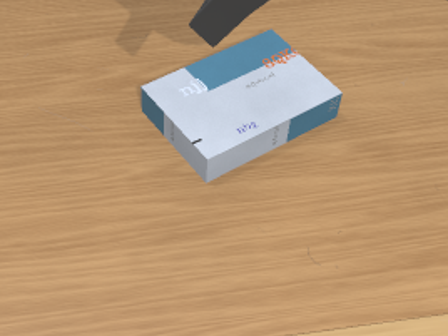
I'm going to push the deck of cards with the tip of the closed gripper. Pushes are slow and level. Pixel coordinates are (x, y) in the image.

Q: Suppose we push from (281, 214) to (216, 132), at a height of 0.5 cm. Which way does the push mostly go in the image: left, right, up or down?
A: up

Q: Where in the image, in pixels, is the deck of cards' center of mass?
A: (240, 102)

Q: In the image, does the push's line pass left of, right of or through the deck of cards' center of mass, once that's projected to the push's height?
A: Left of it

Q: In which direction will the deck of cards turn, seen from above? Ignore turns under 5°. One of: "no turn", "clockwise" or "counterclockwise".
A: clockwise
